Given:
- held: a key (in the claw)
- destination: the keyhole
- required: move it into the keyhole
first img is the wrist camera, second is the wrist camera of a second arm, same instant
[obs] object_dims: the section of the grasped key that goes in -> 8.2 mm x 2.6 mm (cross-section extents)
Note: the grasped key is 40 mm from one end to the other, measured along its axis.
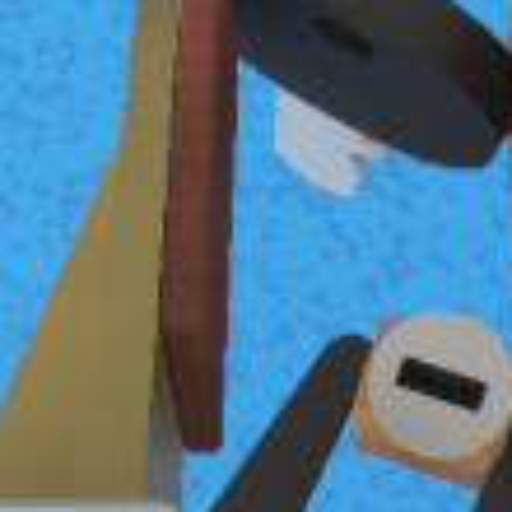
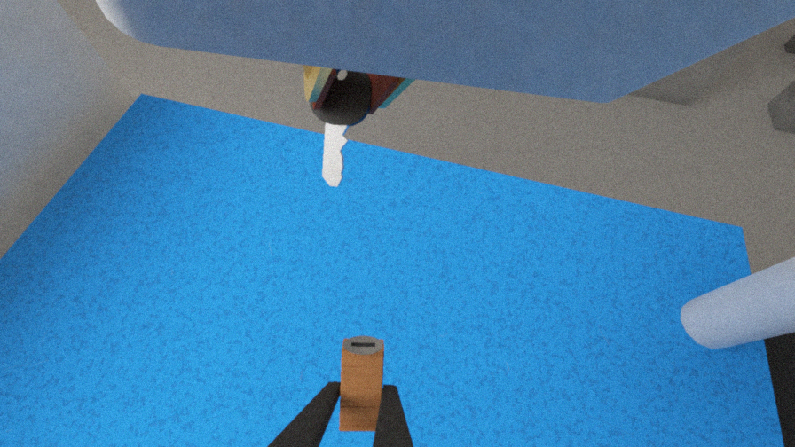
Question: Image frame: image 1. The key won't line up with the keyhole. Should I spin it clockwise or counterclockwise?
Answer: Spin it 10° counterclockwise.

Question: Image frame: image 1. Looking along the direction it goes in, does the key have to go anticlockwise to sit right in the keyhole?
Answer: Yes

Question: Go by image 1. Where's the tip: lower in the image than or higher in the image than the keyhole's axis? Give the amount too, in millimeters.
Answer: 6.0 mm higher

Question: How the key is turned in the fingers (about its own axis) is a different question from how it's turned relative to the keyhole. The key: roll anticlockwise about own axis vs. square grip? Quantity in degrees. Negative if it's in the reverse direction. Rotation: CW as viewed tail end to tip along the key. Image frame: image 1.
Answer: -29

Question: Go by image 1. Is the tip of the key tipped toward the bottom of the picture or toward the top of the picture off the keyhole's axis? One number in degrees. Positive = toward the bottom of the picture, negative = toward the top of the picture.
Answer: -1

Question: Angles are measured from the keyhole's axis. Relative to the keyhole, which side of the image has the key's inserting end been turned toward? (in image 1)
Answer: Left

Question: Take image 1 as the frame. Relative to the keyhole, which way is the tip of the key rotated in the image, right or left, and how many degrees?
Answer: Left, 2 degrees
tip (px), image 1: (332, 172)
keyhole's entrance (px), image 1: (441, 384)
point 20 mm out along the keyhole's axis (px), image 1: (453, 347)
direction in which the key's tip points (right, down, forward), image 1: [-0.06, 0.32, 0.94]
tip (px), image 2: (334, 186)
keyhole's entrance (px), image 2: (363, 344)
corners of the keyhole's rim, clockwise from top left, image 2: (351, 342), (375, 343), (375, 347), (351, 346)
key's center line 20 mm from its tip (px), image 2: (338, 126)
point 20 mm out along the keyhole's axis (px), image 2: (365, 291)
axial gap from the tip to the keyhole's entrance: 56.3 mm
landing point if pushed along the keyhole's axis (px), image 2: (330, 341)
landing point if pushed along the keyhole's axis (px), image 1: (330, 321)
